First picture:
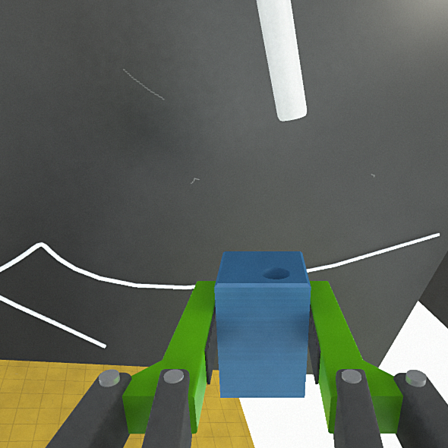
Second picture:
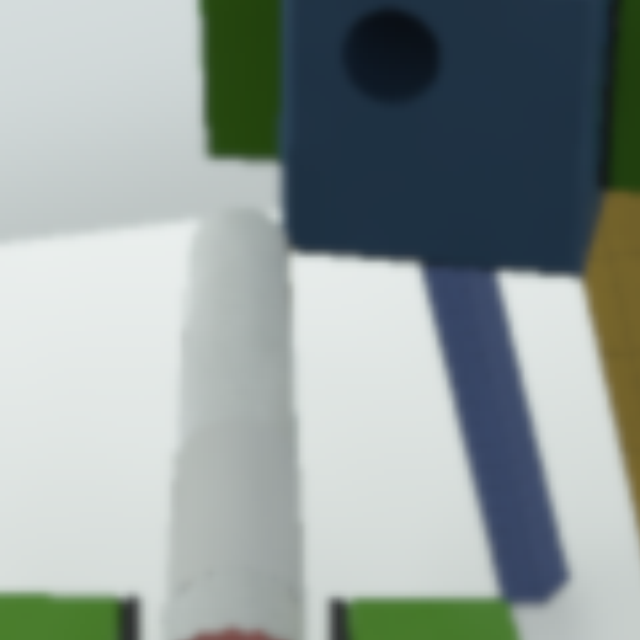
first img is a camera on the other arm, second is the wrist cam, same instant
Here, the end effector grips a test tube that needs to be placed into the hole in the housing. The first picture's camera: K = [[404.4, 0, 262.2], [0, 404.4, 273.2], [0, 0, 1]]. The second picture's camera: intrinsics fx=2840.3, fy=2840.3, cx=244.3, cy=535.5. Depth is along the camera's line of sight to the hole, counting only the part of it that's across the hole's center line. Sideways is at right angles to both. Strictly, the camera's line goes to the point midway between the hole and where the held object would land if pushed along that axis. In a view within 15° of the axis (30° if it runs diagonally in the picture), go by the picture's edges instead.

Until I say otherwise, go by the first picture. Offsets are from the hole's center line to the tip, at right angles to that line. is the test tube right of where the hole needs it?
yes
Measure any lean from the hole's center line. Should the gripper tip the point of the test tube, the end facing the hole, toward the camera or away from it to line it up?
Toward the camera
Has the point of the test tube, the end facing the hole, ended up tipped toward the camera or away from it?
Away from it
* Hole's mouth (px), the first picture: (275, 273)
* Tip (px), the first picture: (292, 117)
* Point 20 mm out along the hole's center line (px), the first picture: (276, 213)
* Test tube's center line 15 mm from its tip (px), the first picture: (282, 56)
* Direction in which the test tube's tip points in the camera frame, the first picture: [0.21, 0.85, 0.48]
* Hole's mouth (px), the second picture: (391, 56)
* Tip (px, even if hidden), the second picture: (239, 252)
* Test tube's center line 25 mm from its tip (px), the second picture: (237, 363)
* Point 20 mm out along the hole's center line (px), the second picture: (352, 134)
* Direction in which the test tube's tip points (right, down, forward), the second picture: [0.00, -0.40, 0.91]
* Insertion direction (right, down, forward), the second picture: [0.21, -0.48, 0.85]
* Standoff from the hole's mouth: 47.1 mm
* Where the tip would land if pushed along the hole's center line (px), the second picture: (347, 51)
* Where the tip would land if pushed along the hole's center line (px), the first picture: (288, 273)
